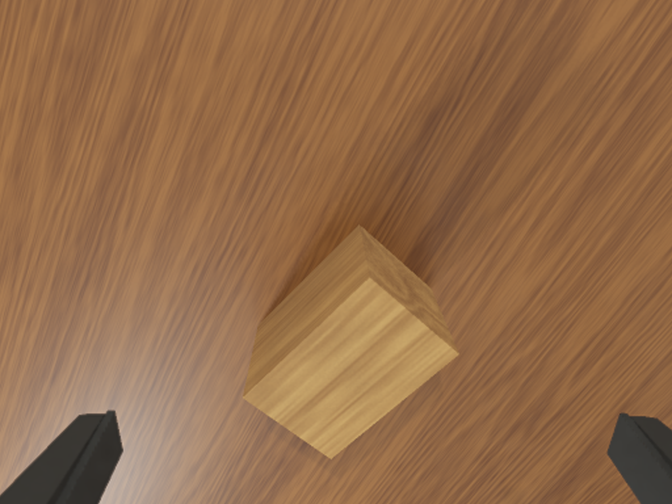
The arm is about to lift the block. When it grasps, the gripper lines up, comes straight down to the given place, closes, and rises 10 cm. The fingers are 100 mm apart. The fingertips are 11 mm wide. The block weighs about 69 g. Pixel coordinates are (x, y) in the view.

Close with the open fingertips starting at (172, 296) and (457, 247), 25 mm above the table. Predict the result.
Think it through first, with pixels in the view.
Way in: clear.
The fingers overlap it by 22 mm from their tips.
They meet a corner or a slope.
That's too steep for friction to hold.
Answer: It slips out as the fingers close.
